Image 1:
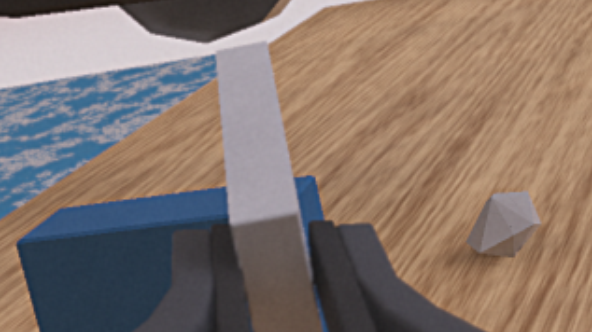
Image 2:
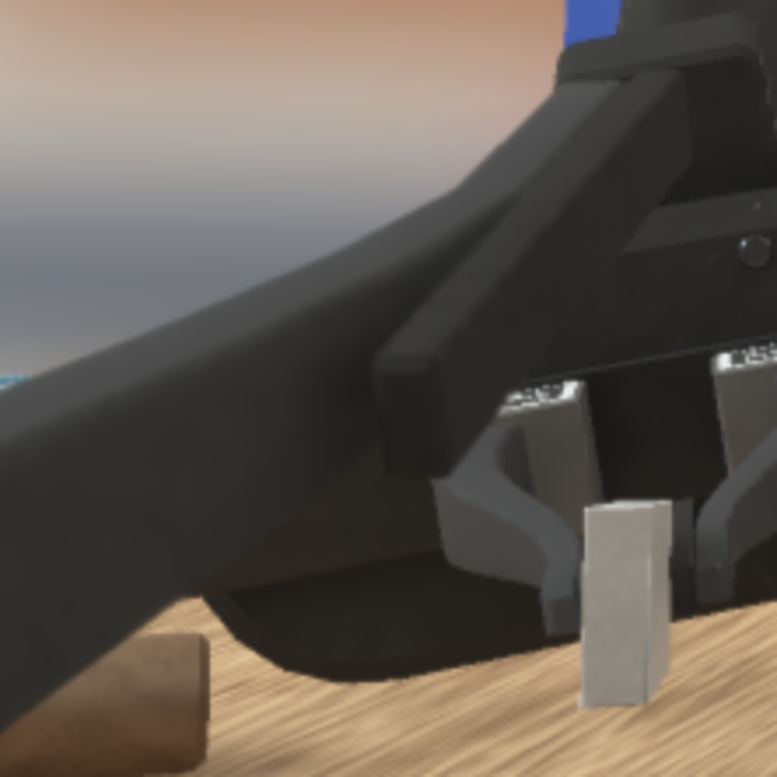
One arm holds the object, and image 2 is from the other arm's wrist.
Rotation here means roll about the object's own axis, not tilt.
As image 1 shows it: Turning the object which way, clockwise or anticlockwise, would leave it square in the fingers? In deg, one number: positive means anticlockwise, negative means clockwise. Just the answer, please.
-10
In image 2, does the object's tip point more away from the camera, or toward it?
toward
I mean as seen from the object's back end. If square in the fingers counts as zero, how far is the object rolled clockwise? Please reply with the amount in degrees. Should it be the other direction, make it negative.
-10
